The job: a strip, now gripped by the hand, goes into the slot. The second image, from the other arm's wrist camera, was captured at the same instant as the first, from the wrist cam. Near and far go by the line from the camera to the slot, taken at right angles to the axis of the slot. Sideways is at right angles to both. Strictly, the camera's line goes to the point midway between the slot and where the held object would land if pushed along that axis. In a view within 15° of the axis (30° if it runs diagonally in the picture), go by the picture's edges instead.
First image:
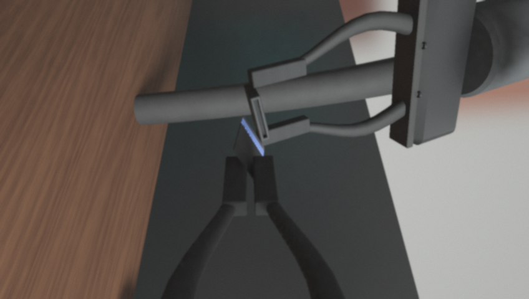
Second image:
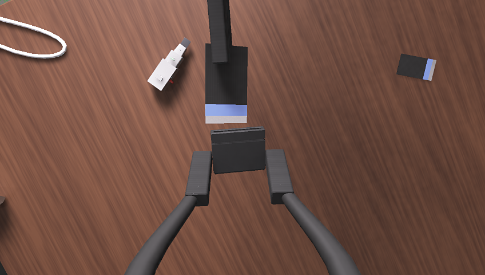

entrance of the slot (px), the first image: [260, 119]
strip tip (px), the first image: [253, 132]
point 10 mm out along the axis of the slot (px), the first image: [264, 127]
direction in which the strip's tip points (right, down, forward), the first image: [0.05, -0.47, 0.88]
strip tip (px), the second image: [226, 123]
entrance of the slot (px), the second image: [237, 129]
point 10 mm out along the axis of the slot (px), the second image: [236, 111]
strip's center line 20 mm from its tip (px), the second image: [226, 85]
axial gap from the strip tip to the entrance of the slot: 2 mm
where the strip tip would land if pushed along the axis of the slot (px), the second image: [226, 126]
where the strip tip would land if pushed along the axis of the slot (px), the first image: [252, 130]
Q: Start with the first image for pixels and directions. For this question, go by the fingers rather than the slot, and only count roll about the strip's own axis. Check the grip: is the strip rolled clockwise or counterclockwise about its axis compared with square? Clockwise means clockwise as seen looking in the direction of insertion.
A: counterclockwise
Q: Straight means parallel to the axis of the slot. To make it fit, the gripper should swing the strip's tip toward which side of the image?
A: Left
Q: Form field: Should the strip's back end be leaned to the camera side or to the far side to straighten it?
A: The back end should be leaned 7° to the far side.
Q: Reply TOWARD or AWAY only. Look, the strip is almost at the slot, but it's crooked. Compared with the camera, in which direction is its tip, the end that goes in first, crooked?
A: AWAY
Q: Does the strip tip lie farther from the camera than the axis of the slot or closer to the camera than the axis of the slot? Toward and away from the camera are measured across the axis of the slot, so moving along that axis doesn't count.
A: farther
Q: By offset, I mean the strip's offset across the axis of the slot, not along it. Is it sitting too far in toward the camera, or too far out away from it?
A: Too far out away from it
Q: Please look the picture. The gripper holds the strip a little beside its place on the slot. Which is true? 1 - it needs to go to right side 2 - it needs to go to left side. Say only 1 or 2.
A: 1
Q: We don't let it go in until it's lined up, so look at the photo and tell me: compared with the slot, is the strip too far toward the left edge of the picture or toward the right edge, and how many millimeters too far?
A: Toward the left edge, 7 mm
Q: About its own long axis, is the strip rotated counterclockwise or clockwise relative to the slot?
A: counterclockwise
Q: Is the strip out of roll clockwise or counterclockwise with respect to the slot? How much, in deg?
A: 16 degrees counterclockwise
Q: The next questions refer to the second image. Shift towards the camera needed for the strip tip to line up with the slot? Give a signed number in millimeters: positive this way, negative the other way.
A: 6
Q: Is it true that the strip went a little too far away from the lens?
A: Yes
